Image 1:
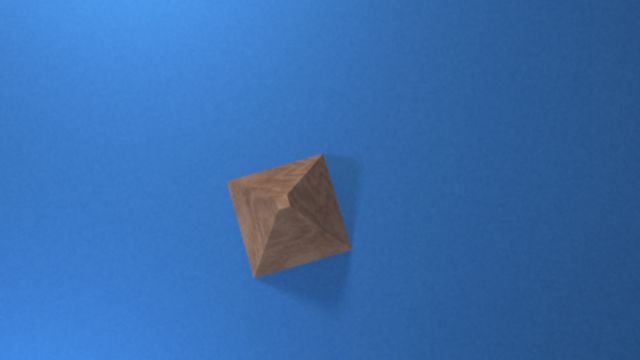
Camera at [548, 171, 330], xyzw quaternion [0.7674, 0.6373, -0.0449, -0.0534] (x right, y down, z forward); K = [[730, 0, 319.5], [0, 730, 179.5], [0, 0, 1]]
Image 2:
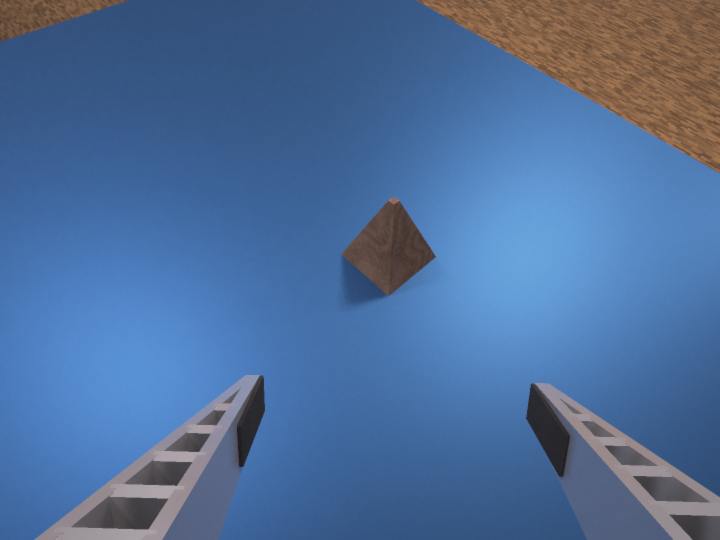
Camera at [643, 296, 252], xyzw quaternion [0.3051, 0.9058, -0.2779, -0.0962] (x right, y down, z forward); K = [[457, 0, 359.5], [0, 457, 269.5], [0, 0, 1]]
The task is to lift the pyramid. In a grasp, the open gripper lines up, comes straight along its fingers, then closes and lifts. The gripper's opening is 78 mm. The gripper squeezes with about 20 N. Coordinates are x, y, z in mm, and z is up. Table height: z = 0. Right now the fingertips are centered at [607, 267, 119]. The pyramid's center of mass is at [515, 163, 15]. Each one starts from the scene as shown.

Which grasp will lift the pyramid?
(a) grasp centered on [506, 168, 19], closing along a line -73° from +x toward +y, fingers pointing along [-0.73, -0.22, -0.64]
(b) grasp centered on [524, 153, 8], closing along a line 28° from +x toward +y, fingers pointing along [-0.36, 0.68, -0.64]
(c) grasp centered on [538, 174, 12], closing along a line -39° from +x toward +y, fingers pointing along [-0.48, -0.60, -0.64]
(a)

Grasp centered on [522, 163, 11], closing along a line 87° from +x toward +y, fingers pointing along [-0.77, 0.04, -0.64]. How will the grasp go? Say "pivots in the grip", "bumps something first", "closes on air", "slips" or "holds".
holds

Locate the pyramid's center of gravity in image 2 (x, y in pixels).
[389, 241]
